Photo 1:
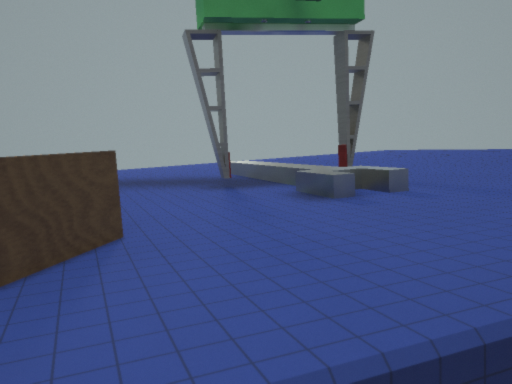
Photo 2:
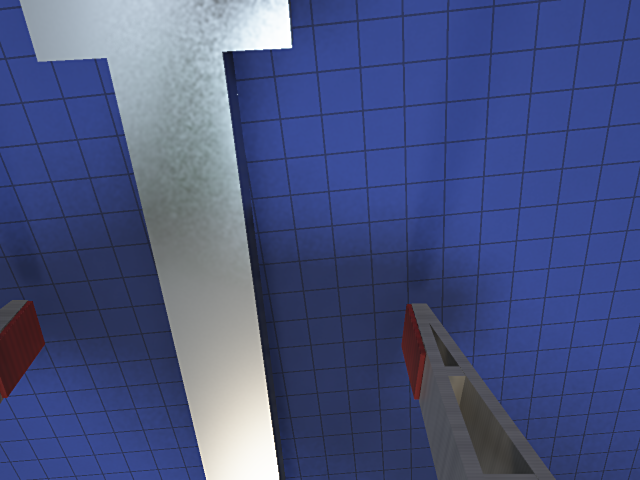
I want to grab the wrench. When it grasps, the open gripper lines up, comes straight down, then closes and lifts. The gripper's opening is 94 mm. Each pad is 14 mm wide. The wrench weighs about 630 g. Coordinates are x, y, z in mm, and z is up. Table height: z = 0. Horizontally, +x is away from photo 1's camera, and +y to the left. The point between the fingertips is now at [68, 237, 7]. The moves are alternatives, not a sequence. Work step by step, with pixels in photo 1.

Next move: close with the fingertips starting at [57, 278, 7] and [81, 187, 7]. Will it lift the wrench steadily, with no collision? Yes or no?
Open fingertips: [235, 176] and [347, 167]
Their height above the table: 7 mm
Way in: clear.
The fingers overlap it by 6 mm from their tips.
Width at the pads: 22 mm
Once gripped, the pads press on it head-on.
Weight: about 630 g
Center of mass: [288, 173], 1 mm horizontally from the middle of where it's gripped
The pads can hold that.
Answer: Yes

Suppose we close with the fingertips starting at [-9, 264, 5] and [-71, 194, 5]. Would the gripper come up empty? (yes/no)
Open fingertips: [252, 186] and [396, 190]
Their height above the table: 5 mm
Way in: clear.
The fingers overlap it by 8 mm from their tips.
They meet a corner or a slope.
That's too steep for friction to hold.
Answer: yes

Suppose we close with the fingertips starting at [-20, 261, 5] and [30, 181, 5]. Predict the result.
Open fingertips: [258, 188] and [370, 174]
Their height above the table: 5 mm
Way in: clear.
The fingers overlap it by 8 mm from their tips.
Width at the pads: 38 mm
Once gripped, the pads press on it about 15° from head-on.
Weight: about 630 g
Center of mass: [288, 173], 66 mm horizontally from the middle of where it's gripped
That's more twist than the pads can resist.
Answer: It swings in the fingers, since they grip too far from its center of mass.

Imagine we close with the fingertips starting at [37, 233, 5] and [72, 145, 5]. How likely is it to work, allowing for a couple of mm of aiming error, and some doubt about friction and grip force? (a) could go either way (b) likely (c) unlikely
Open fingertips: [296, 177] and [401, 167]
Their height above the table: 5 mm
Way in: a finger hits the wrench at [291, 166].
Answer: c
